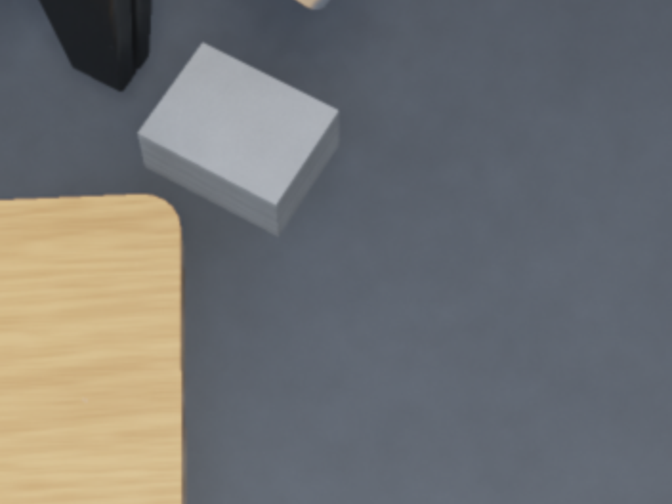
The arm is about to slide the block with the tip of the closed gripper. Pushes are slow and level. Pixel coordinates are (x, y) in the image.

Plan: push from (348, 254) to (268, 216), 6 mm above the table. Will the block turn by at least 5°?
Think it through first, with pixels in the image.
In the image, it goes mostly left.
The center of mass is at (240, 139). Projected to the push's height, it's at (241, 145).
The push's line passes below the center of mass.
Pushing left, below the center of mass, turns it clockwise.
Answer: Yes
